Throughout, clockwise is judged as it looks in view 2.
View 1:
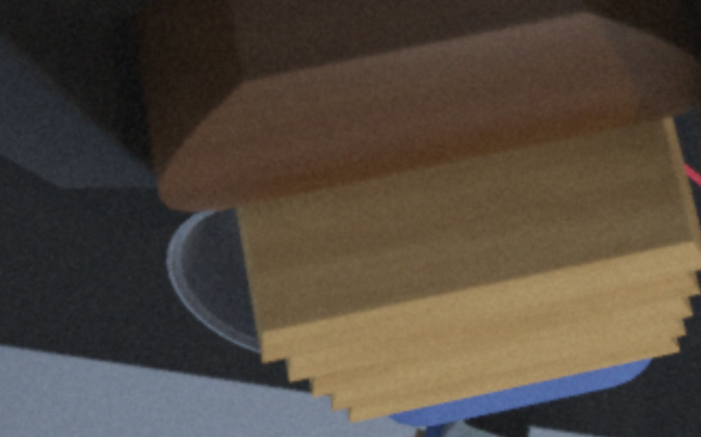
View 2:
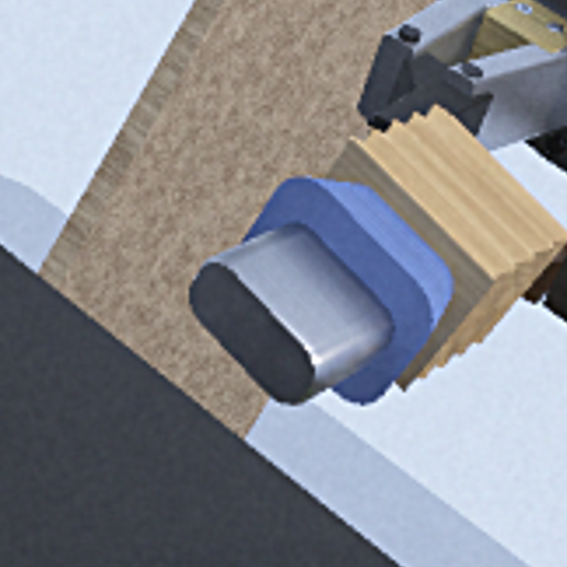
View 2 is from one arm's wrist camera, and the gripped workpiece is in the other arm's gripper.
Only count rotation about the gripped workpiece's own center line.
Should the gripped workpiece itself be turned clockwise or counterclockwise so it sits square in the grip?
counterclockwise
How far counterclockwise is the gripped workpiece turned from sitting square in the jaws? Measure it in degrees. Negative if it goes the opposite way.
-12
